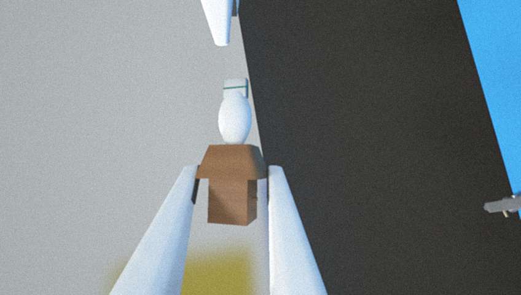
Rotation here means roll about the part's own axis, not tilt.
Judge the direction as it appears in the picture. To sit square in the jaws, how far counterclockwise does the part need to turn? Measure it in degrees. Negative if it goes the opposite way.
-16
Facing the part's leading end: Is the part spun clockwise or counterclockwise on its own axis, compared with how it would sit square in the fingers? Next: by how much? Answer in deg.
clockwise, 16°
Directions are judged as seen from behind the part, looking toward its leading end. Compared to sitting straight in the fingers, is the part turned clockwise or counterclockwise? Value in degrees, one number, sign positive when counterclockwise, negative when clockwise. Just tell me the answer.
16
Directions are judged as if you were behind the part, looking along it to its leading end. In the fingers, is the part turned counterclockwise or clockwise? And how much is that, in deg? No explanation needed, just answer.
counterclockwise, 16°
